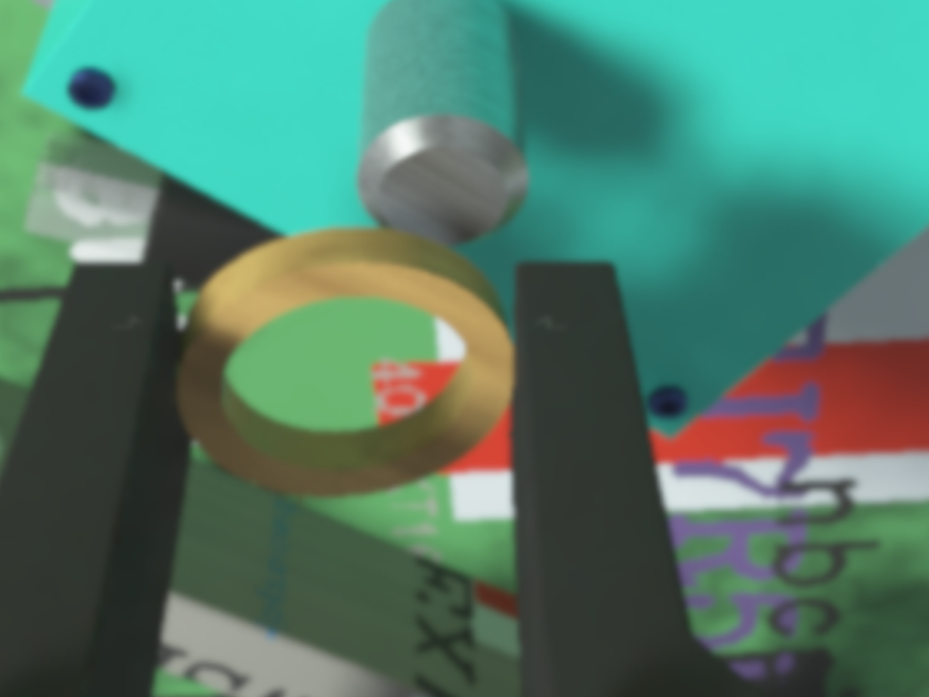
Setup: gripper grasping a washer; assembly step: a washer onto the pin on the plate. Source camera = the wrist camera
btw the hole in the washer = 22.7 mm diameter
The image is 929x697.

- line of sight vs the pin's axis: 40 degrees
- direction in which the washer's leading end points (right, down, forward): [-0.11, -0.59, 0.80]
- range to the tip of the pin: 14.7 cm
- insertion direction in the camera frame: [0.00, -0.58, 0.81]
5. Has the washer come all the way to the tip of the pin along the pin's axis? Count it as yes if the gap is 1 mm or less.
no
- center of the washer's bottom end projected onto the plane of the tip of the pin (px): (347, 308)
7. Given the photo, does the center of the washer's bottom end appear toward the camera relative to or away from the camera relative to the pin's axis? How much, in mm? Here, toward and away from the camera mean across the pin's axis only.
away, 14.1 mm
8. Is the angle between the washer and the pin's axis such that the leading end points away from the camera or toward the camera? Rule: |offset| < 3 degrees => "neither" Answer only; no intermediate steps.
neither
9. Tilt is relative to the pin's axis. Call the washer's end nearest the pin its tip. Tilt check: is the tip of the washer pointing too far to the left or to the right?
left
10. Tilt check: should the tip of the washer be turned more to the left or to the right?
right
